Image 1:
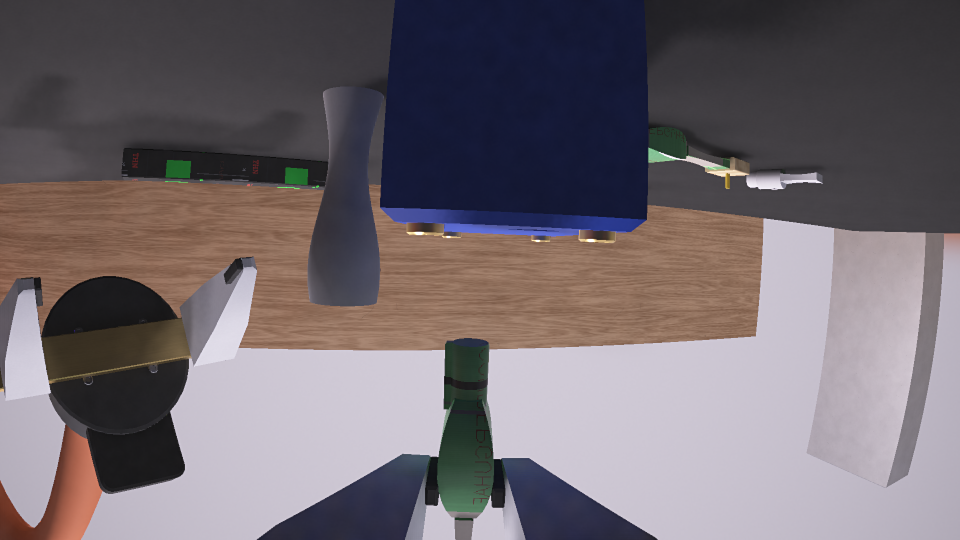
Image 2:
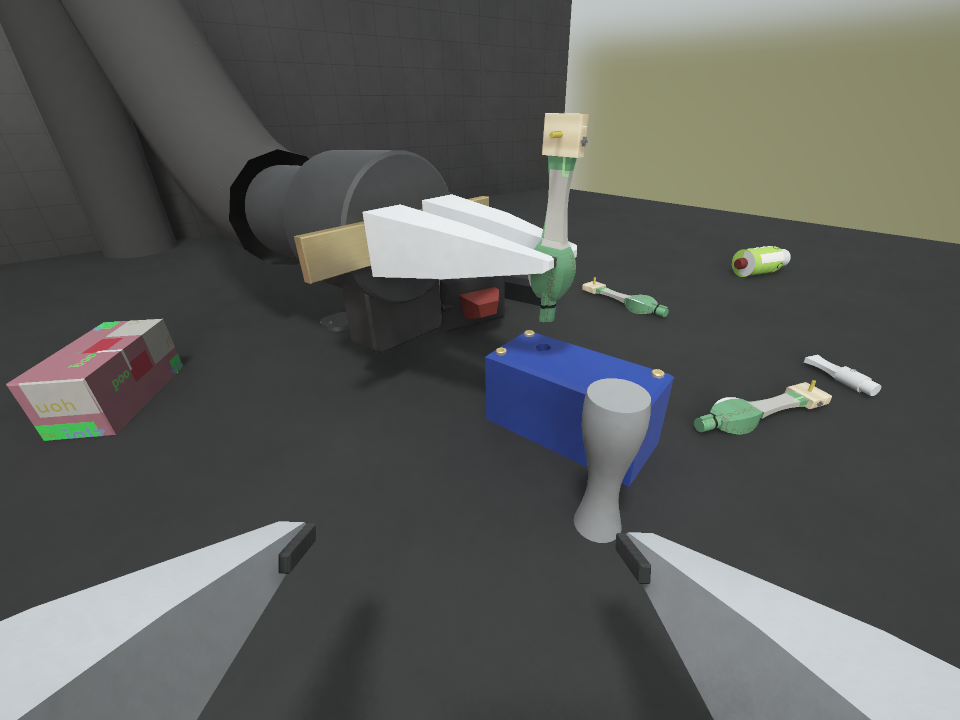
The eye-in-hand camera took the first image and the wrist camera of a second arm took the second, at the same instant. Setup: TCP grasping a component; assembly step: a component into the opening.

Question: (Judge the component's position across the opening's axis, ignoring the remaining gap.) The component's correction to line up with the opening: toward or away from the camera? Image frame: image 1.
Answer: Toward

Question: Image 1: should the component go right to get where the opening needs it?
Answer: yes

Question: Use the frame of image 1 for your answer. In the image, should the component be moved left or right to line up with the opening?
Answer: Right

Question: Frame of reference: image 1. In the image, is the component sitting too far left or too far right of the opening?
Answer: Left

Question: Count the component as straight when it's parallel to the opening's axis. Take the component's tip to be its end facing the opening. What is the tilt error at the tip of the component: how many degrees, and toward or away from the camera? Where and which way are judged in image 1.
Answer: 2° toward the camera

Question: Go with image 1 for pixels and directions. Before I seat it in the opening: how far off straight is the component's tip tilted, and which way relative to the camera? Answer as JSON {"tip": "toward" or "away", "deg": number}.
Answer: {"tip": "toward", "deg": 2}
